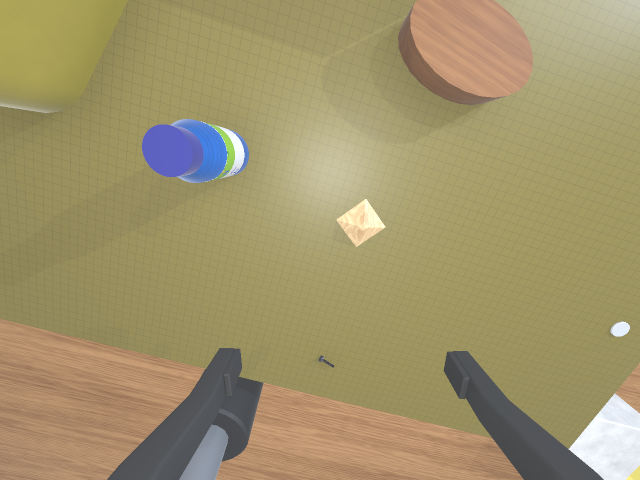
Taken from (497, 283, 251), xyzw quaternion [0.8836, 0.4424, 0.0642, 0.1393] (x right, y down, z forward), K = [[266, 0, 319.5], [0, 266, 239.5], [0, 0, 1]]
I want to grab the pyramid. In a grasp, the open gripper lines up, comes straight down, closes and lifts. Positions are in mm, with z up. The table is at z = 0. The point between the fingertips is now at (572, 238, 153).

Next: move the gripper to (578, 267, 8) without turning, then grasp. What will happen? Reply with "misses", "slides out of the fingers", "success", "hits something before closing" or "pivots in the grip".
slides out of the fingers
